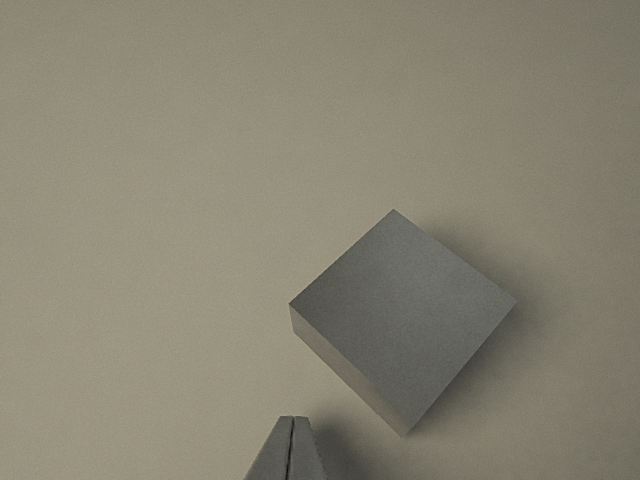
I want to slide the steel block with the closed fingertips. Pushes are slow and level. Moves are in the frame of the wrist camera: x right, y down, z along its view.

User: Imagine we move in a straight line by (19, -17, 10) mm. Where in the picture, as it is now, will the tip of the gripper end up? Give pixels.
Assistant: (357, 359)

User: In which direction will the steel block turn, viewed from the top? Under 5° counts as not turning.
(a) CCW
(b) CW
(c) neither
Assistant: c

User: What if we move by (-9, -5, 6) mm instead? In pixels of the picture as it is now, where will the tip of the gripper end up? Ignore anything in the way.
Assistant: (267, 401)
